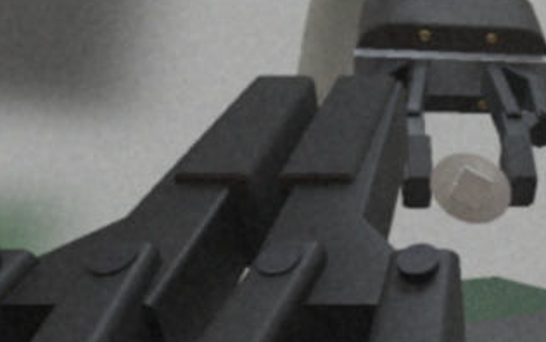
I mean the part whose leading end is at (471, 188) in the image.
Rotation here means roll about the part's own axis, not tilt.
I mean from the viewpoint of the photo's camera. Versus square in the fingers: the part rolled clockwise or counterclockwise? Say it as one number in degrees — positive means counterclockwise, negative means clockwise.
-27
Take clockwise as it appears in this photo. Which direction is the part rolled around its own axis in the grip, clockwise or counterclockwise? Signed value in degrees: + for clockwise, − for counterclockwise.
27
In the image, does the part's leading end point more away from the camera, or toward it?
toward
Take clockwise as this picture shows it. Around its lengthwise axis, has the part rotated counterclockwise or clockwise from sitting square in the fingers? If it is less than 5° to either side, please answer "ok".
clockwise
